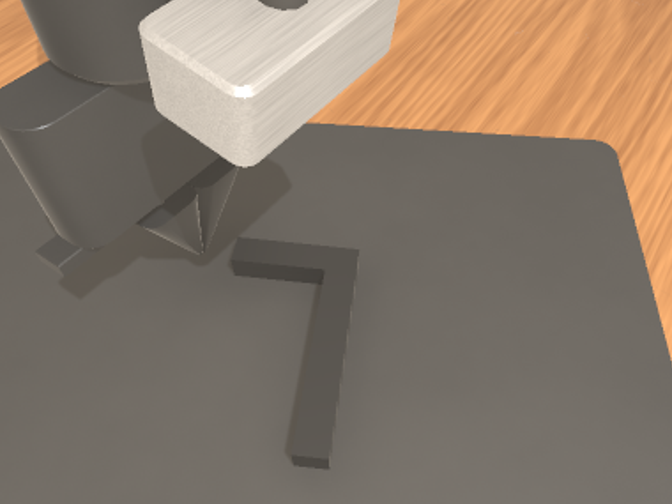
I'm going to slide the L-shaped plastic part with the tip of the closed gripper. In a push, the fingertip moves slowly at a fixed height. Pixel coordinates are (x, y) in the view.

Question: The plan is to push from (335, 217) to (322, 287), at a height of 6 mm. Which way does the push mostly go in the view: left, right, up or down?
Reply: down

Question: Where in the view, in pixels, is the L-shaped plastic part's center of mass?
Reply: (314, 321)

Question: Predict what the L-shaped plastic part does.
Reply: It slides along with almost no turn.
